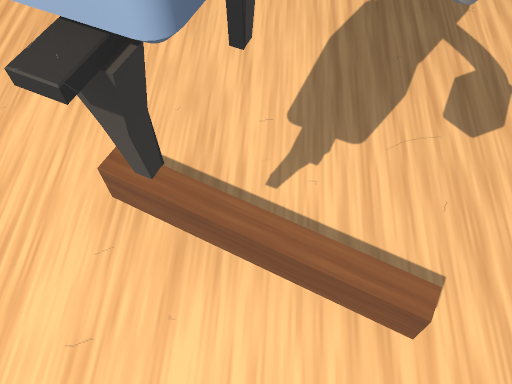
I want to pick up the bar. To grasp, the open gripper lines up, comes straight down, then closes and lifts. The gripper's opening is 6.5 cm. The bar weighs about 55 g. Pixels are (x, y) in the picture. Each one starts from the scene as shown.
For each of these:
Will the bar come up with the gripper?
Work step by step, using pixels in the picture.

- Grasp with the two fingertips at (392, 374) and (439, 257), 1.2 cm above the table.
Way in: clear.
The fingers overlap it by 1.6 cm from their tips.
Width at the pads: 1.7 cm
Once gripped, the pads press on it head-on.
Weight: about 55 g
Center of mass: (255, 236), 8.7 cm horizontally from the middle of where it's gripped
The pads can hold that.
Answer: Yes.

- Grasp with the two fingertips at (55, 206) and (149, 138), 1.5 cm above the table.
Way in: clear.
The fingers overlap it by 1.4 cm from their tips.
They only catch its edge, so the first finger pushes it aside.
Answer: No.

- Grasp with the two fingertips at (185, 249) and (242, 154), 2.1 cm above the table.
Way in: clear.
The fingers overlap it by 0.8 cm from their tips.
Width at the pads: 1.7 cm
Once gripped, the pads press on it about 5° from head-on.
Weight: about 55 g
Center of mass: (255, 236), 2.6 cm horizontally from the middle of where it's gripped
The pads can hold that.
Answer: Yes.
